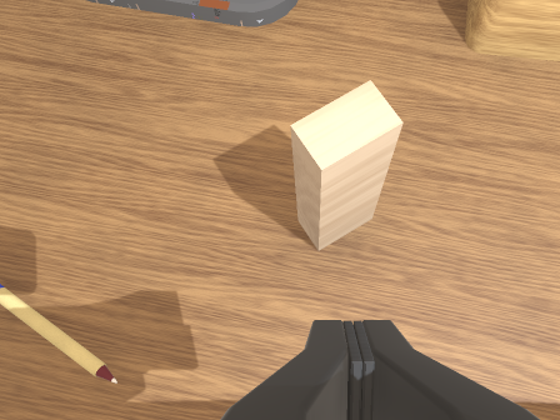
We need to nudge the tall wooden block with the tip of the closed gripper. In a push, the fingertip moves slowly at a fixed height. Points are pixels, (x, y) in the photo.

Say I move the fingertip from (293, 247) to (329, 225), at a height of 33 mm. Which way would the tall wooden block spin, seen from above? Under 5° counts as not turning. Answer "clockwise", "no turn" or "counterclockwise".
counterclockwise
